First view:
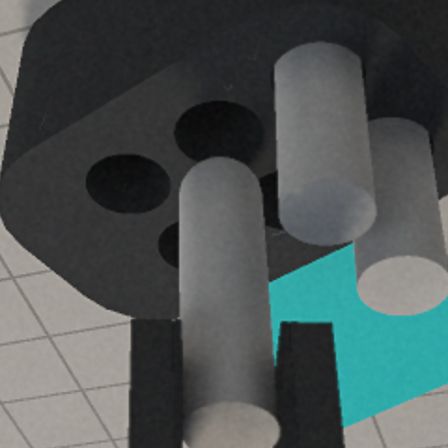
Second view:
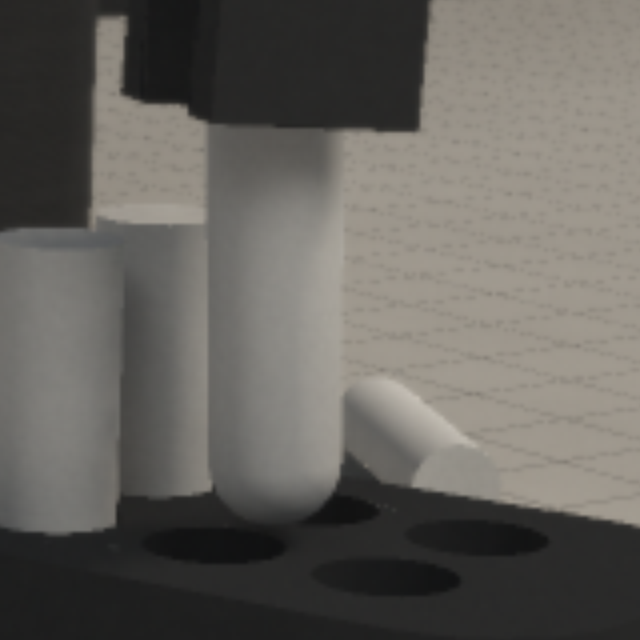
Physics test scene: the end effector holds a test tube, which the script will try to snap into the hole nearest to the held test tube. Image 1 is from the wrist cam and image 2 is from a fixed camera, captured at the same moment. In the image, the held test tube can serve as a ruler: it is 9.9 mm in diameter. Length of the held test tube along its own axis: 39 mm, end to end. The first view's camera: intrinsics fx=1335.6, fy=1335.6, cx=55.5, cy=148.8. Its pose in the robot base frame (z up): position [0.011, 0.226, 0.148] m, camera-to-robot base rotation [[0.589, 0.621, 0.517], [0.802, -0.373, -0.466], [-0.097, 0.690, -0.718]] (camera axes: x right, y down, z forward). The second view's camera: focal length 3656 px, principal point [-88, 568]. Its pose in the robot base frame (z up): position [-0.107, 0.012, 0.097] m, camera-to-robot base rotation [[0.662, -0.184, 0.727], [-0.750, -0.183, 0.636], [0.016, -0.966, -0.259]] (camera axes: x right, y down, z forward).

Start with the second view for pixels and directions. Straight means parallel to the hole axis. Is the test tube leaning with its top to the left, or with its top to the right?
Top to the left

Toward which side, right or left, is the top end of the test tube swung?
left

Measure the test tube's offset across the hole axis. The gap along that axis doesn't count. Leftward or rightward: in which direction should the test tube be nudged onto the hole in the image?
Leftward

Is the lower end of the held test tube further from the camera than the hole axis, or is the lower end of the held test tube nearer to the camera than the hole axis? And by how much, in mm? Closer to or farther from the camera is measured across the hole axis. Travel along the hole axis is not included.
2 mm further

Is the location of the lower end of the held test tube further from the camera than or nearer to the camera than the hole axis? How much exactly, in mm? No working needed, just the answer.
2 mm further
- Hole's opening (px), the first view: [218, 134]
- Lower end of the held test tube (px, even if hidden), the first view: [219, 170]
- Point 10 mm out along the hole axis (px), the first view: [218, 193]
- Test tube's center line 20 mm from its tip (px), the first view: [224, 293]
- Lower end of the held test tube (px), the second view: [274, 523]
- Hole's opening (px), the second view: [213, 545]
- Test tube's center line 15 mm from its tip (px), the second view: [274, 323]
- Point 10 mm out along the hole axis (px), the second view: [218, 413]
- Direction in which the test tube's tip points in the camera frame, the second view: [0.02, 0.97, 0.23]
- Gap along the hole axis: 1 mm
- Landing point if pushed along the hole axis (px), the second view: [273, 541]
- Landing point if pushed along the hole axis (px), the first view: [219, 162]

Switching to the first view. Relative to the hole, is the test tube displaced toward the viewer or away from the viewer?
Away from the viewer

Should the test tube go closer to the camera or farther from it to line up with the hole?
Closer
